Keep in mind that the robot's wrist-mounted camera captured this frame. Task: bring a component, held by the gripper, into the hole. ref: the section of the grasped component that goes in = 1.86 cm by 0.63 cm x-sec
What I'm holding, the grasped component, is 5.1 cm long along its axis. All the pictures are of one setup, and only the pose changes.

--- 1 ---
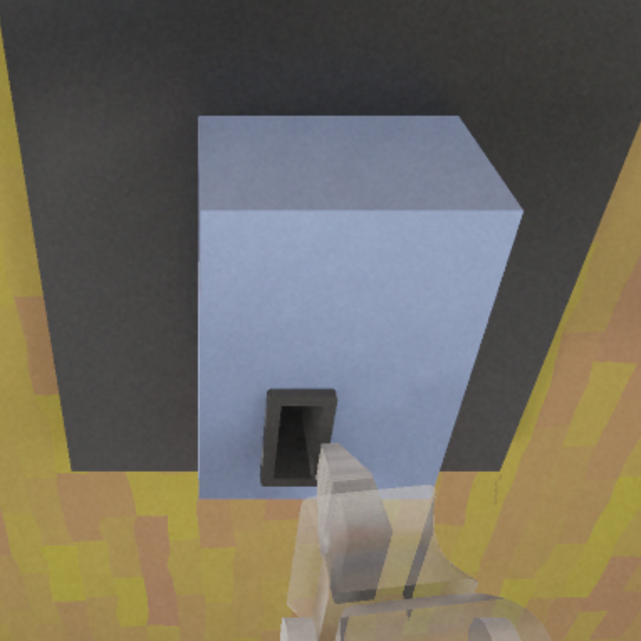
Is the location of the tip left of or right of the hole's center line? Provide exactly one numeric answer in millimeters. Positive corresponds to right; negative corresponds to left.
4.6
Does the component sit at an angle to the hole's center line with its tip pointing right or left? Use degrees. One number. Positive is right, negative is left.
-6
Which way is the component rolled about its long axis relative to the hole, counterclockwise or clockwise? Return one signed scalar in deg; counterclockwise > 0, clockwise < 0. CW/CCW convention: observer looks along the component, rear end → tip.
0
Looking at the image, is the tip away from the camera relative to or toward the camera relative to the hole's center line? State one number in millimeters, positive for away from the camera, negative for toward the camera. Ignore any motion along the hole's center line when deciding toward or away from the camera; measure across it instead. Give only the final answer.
4.5
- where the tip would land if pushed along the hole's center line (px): (326, 457)

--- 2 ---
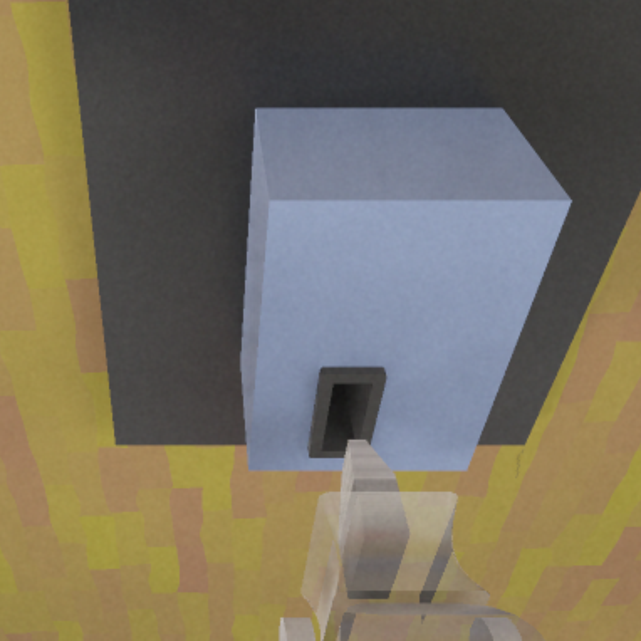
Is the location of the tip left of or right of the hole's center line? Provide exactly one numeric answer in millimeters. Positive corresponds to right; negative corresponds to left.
0.0
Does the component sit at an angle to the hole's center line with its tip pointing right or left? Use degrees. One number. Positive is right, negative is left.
0
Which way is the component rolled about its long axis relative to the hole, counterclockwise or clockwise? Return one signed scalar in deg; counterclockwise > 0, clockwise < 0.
0
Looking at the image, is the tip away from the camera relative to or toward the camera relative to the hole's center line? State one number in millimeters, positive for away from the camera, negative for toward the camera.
0.0
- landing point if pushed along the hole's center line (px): (345, 418)
